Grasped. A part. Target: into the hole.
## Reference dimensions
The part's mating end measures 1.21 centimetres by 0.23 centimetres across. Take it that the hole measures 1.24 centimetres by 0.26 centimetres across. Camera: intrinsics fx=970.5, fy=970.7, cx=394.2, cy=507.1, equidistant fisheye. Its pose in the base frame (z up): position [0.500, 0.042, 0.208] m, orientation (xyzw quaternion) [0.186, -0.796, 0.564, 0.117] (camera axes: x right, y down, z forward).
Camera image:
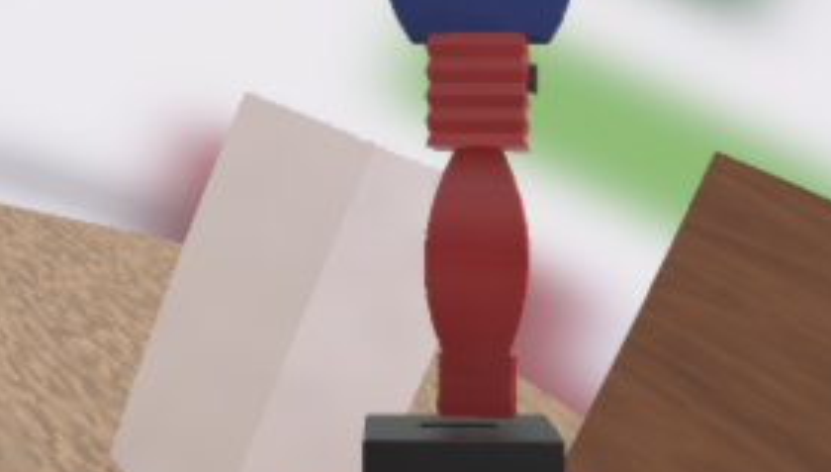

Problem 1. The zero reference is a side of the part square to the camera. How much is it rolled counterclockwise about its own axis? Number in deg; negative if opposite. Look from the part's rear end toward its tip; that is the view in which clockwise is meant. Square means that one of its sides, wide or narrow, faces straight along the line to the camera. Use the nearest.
-5

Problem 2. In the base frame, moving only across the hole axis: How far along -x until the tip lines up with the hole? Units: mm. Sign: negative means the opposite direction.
-2.3

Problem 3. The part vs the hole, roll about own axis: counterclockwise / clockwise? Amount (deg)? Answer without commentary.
clockwise, 10 degrees

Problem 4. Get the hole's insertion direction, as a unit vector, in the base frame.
[-0.40, 0.00, -0.92]

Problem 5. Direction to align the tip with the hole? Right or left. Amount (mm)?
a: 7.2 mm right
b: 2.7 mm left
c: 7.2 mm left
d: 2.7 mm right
b

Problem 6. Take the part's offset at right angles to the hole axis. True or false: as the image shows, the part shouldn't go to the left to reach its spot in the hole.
False

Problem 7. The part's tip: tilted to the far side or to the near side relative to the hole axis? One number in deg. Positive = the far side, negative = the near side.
0

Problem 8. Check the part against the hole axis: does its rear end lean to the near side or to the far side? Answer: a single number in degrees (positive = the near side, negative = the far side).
0

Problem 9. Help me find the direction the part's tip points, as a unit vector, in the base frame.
[-0.40, -0.01, -0.92]

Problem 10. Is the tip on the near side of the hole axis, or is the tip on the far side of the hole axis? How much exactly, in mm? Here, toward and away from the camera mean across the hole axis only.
far side, 1.8 mm

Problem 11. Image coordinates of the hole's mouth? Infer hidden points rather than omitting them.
(458, 425)

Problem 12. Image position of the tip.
(476, 416)

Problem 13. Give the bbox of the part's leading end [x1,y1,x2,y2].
[438, 413, 513, 419]

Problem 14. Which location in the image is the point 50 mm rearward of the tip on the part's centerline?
(479, 86)

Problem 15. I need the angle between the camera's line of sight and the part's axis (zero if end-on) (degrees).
78 degrees

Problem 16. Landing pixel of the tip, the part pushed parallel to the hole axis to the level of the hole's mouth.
(475, 423)

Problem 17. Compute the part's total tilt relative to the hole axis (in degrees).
0 degrees
